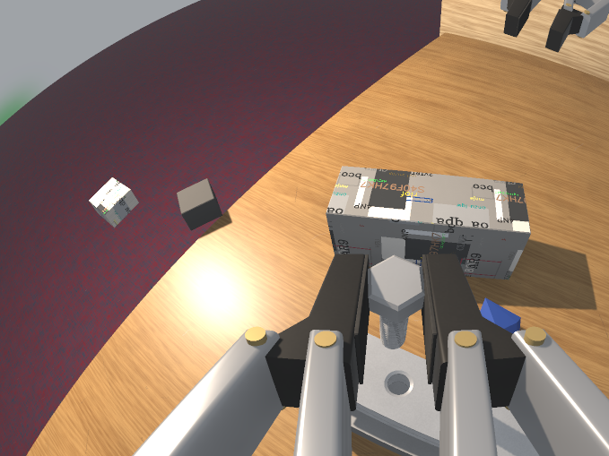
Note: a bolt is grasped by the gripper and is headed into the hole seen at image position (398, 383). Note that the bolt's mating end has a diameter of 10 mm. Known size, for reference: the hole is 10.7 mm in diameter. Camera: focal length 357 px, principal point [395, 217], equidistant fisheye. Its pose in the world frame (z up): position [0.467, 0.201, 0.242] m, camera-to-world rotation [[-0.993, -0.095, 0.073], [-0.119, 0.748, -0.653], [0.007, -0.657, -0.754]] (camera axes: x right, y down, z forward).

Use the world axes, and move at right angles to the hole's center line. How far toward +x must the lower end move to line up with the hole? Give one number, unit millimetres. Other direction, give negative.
-4
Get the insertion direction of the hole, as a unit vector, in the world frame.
[0.00, 0.00, -1.00]
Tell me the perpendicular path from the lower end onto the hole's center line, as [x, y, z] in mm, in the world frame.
[-4.0, 9.4, 0.0]
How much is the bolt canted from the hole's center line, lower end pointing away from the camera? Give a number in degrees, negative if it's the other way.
2
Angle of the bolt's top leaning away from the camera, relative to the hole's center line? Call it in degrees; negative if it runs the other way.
-2
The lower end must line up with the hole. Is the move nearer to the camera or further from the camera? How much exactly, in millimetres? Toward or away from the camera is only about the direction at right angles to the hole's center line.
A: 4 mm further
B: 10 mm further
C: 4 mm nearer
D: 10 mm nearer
D
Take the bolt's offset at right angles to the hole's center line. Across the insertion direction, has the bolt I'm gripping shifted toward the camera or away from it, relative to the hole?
It has shifted away from the camera.
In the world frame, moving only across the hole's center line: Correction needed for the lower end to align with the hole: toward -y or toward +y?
+y
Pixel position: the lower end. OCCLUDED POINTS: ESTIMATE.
[392, 338]
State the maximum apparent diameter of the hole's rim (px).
23
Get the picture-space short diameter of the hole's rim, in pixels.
21
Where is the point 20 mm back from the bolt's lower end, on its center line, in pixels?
[393, 318]
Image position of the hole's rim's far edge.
[399, 373]
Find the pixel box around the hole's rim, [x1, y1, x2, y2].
[387, 373, 410, 394]
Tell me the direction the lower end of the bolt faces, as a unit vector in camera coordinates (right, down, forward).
[-0.02, 0.63, 0.78]
